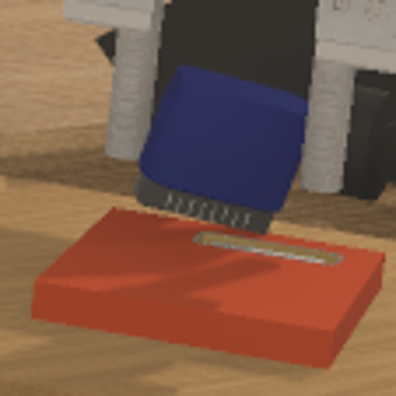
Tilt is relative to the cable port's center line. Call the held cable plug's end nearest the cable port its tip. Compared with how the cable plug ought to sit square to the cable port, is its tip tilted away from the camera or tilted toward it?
Away from the camera

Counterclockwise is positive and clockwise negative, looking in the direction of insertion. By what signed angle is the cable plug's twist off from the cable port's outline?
+28°

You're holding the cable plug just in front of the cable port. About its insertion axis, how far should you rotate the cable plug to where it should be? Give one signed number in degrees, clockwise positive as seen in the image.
+28°

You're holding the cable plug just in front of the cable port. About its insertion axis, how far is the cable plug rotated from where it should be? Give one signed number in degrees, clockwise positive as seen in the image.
-28°

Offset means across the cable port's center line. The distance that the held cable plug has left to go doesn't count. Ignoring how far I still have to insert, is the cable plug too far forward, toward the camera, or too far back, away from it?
It's too far back.

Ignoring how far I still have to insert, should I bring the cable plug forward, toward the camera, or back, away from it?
I should bring it forward.

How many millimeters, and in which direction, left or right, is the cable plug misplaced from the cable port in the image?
15.5 mm, left

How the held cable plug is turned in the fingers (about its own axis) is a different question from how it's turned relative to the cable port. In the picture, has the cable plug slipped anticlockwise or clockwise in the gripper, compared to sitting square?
anticlockwise

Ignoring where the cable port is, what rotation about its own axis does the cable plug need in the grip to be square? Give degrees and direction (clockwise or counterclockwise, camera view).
28° clockwise

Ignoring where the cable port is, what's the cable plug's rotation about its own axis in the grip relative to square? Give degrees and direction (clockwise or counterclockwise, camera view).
28° counterclockwise

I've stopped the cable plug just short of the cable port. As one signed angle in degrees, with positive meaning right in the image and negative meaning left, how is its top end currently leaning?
14°

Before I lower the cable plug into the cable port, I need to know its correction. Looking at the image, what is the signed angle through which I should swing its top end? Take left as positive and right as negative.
14°
